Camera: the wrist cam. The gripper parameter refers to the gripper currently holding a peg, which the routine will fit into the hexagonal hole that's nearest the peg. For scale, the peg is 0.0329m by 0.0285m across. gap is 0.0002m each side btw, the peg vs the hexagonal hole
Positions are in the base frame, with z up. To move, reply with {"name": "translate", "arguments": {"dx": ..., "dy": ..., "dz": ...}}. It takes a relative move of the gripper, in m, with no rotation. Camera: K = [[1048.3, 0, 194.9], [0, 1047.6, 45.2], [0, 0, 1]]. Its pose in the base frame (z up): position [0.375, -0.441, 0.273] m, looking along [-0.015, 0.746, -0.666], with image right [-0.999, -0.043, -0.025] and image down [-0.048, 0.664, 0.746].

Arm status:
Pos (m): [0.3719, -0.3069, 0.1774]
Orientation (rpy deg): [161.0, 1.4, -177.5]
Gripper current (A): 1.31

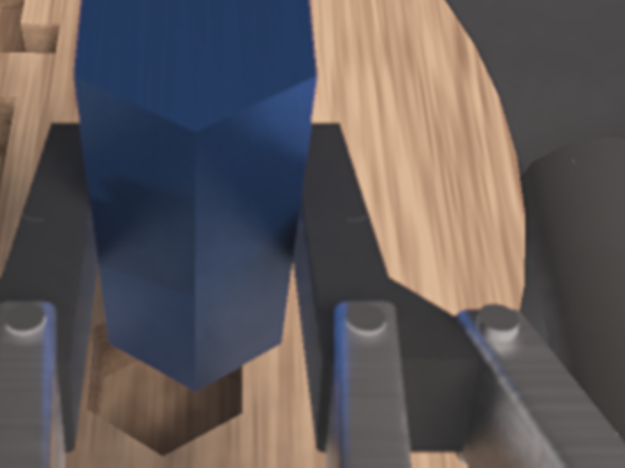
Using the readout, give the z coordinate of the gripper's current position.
0.1774 m
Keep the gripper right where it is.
{"name": "translate", "arguments": {"dx": 0.0000, "dy": 0.0000, "dz": 0.0000}}
